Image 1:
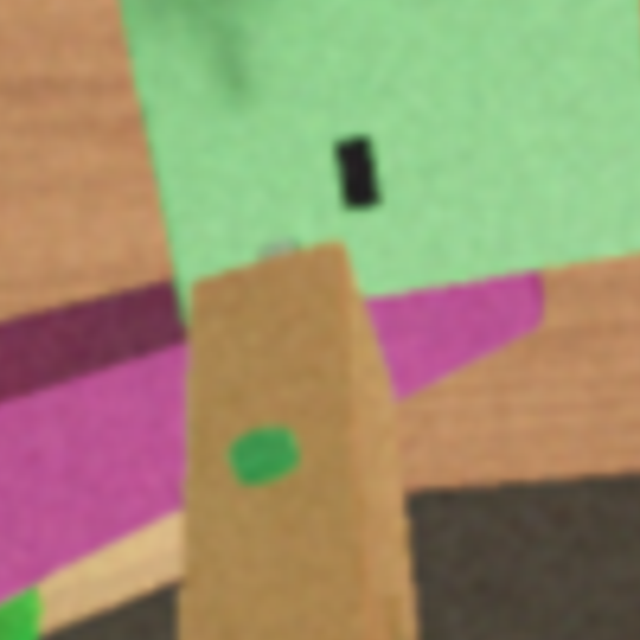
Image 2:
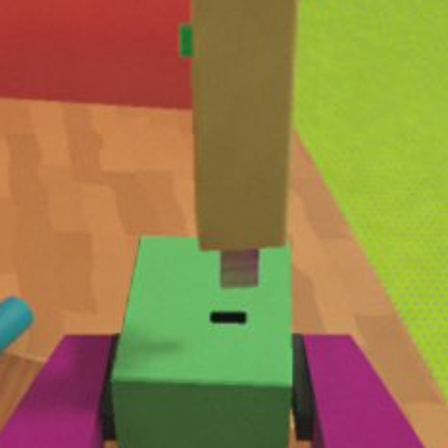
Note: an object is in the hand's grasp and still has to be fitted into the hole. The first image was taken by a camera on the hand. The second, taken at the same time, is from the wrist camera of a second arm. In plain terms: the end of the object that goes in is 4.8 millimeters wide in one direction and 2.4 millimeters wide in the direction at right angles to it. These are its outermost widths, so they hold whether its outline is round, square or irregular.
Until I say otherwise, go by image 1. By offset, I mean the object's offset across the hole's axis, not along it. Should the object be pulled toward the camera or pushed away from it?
pulled

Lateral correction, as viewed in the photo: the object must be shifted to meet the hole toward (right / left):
Right

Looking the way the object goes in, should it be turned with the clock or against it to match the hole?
With it

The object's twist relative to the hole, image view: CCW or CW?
CCW

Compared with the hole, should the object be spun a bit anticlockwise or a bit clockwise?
clockwise
